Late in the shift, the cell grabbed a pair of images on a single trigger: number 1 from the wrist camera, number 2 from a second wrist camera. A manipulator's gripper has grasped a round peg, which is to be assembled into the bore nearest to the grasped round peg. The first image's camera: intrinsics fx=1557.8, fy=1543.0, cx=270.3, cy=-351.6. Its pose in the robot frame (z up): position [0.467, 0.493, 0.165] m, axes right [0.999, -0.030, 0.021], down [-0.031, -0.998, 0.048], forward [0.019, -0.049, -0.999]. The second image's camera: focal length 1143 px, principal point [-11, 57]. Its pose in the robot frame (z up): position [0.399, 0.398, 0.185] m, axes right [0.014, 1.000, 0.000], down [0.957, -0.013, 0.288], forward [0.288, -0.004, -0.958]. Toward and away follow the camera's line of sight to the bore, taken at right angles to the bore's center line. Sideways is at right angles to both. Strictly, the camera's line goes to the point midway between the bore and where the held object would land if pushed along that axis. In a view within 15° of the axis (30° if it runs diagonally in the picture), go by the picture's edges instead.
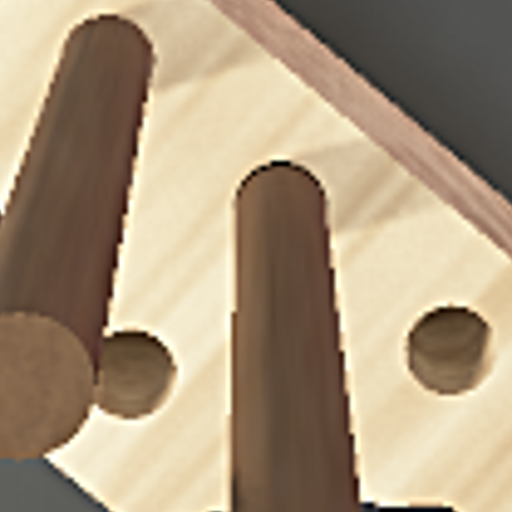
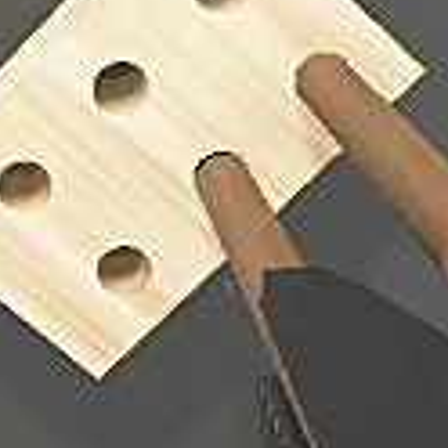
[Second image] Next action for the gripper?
It's lined up and straight, so guide it straight in.
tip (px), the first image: [280, 210]
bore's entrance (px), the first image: [280, 206]
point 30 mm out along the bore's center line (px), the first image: [291, 367]
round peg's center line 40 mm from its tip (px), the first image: [292, 450]
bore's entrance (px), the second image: [221, 177]
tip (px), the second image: [223, 180]
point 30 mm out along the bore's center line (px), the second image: [265, 267]
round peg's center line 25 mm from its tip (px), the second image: [260, 252]
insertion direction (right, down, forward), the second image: [0.00, -0.29, 0.96]
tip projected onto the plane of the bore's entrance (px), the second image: [221, 177]
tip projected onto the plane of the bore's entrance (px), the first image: [280, 205]
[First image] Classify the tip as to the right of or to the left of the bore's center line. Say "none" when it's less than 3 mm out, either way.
none
